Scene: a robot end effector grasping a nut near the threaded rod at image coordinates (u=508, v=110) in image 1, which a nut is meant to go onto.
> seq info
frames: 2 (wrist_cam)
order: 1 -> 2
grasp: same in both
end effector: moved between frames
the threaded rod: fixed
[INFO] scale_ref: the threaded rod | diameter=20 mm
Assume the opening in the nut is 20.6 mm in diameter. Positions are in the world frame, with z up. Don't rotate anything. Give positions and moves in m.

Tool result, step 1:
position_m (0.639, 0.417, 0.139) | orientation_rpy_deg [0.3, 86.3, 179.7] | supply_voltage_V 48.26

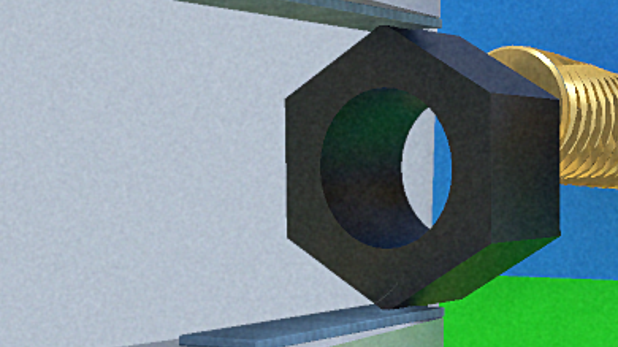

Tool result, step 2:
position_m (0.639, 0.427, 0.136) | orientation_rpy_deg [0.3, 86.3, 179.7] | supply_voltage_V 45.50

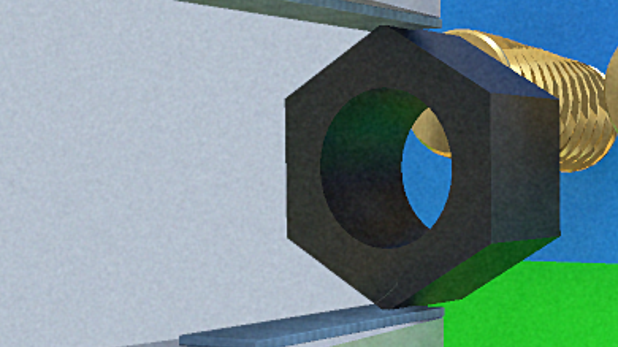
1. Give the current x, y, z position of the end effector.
(0.639, 0.427, 0.136)
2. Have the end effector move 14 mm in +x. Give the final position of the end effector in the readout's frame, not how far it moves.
(0.653, 0.427, 0.136)
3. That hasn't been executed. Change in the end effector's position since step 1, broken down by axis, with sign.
(0.000, 0.010, -0.003)
